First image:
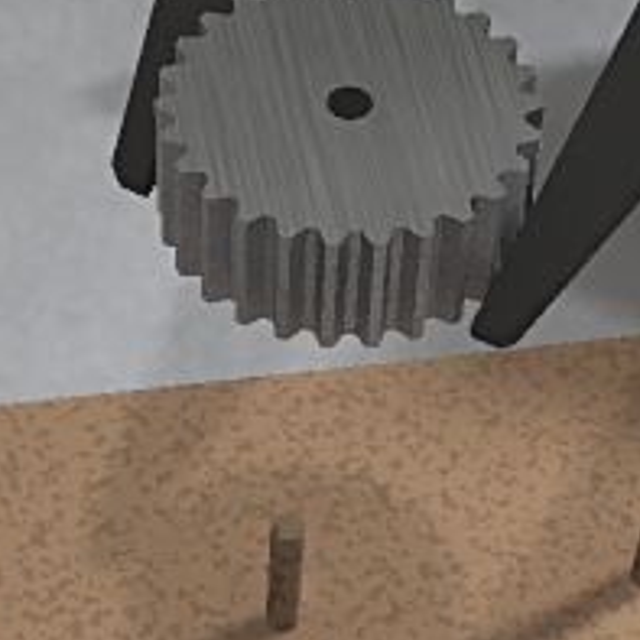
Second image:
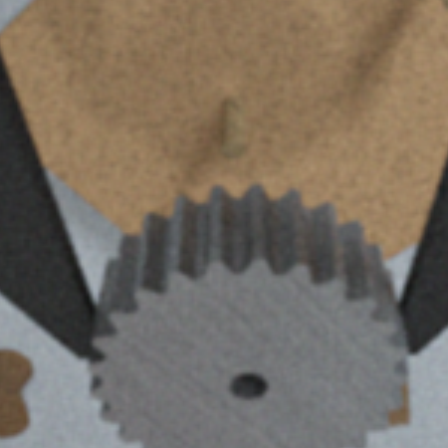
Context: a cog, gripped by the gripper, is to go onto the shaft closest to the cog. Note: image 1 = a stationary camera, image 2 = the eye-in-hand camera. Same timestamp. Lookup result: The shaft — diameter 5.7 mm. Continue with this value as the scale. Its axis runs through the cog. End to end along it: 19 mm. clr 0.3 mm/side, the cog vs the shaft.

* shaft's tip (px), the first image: [288, 525]
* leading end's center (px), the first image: [343, 208]
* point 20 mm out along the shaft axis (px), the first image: [293, 443]
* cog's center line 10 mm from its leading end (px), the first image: [346, 155]
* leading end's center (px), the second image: [247, 306]
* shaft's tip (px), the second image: [233, 150]
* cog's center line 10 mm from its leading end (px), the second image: [248, 345]
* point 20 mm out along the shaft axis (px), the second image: [233, 195]
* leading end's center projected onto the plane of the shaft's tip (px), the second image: [243, 128]
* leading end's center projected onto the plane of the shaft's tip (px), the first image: [320, 507]
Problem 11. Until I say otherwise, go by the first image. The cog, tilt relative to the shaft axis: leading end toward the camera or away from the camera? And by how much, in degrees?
1.2 degrees away
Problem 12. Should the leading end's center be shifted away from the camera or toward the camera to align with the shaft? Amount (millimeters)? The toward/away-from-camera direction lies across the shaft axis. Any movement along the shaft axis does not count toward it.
4.3 mm toward
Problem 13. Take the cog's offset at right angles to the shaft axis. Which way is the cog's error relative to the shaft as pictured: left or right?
Right
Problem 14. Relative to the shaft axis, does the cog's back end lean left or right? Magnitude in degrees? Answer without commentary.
0.6 degrees left
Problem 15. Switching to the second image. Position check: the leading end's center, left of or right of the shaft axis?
right
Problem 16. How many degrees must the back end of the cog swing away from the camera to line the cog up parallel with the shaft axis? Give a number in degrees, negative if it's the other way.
-1.4
